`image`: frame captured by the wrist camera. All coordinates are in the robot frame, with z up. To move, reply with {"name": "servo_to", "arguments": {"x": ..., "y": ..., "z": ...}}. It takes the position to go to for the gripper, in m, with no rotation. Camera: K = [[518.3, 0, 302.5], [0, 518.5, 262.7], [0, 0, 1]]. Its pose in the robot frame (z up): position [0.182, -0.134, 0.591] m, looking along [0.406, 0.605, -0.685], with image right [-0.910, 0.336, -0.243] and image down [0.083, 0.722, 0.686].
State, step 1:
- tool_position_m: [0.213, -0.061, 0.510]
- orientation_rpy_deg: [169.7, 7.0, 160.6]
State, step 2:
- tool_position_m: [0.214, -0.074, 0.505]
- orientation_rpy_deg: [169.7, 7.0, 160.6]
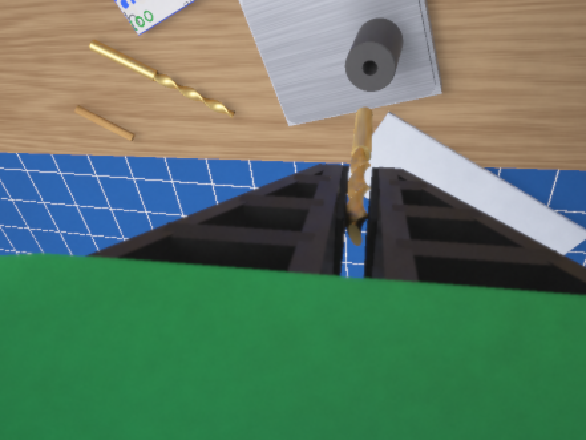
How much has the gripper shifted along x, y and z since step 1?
[0.001, -0.013, -0.005]
